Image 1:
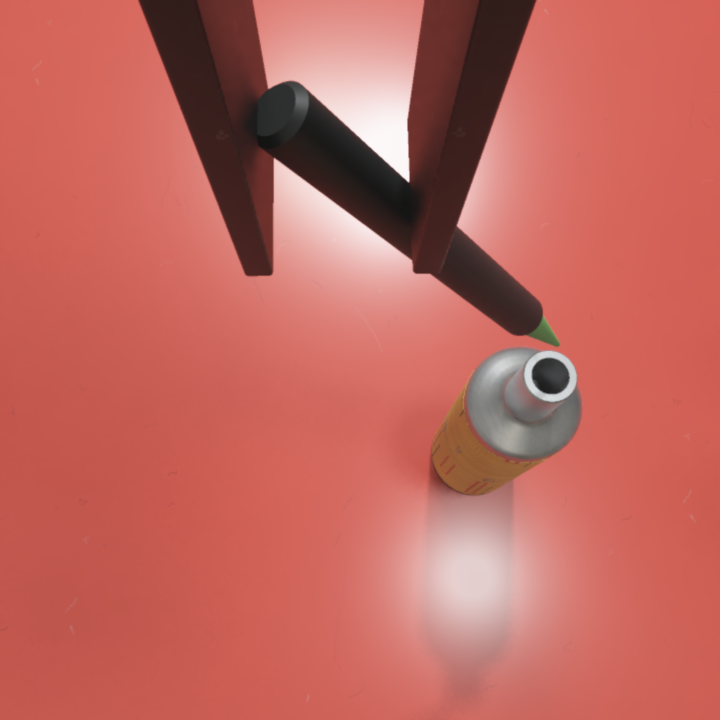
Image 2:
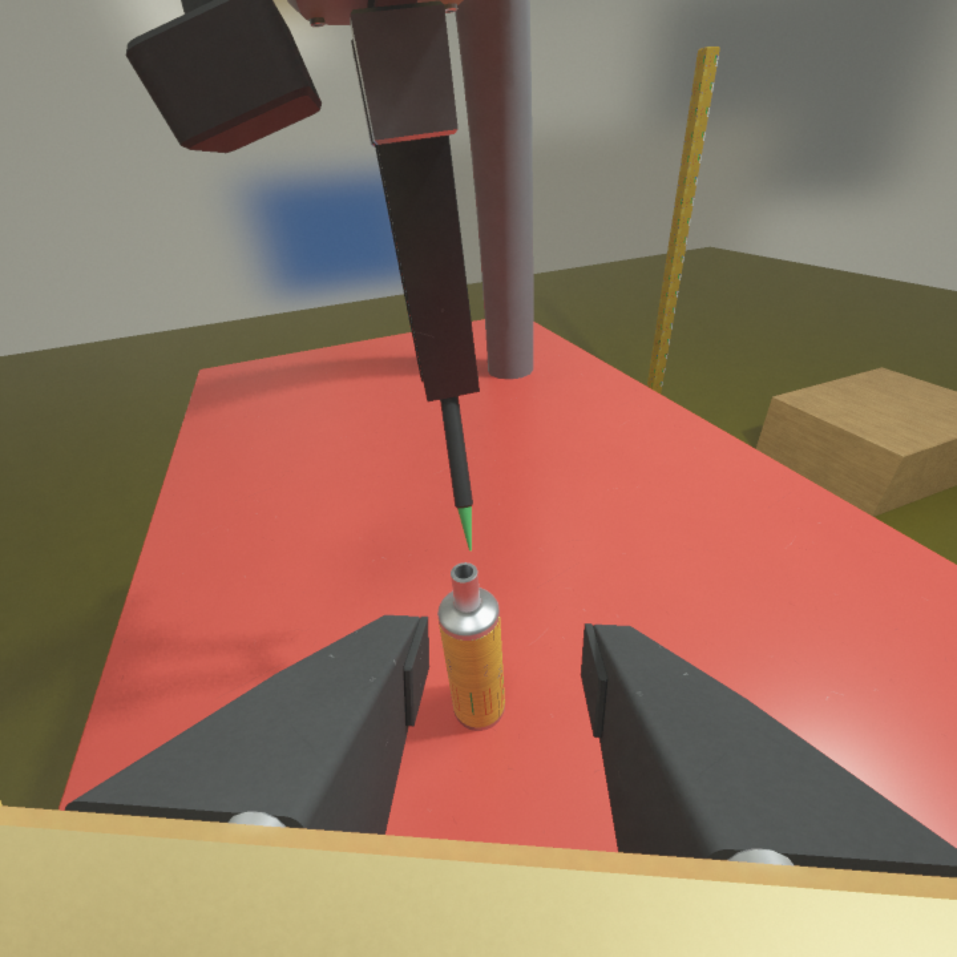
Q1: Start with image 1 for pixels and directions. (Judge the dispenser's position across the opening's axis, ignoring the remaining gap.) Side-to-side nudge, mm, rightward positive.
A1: 1.1 mm
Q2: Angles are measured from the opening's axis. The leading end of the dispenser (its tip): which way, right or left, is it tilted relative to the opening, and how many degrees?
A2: Right, 33°
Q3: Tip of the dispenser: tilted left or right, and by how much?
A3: Right by 33°
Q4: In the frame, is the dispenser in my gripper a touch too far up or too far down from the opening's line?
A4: up
